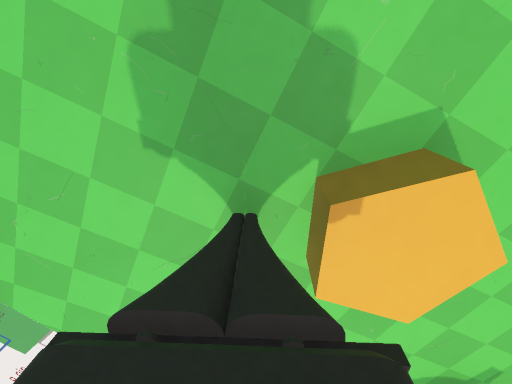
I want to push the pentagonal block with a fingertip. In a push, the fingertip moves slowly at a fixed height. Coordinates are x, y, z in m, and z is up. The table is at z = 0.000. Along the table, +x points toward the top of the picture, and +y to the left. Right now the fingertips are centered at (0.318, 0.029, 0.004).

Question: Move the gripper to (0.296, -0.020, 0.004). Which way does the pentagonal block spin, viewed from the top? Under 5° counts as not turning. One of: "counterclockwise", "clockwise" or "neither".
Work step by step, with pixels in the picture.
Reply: The push goes from (244, 221) to (332, 256).
In the picture, it goes mostly right.
The center of mass is at (388, 238). Projected to the push's height, it's at (378, 226).
The push's line passes below the center of mass.
Pushing right, below the center of mass, turns it counterclockwise.
Answer: counterclockwise

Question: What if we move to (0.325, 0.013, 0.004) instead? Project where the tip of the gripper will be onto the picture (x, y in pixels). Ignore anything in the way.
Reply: (274, 209)

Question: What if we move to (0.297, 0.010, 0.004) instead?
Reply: (279, 255)
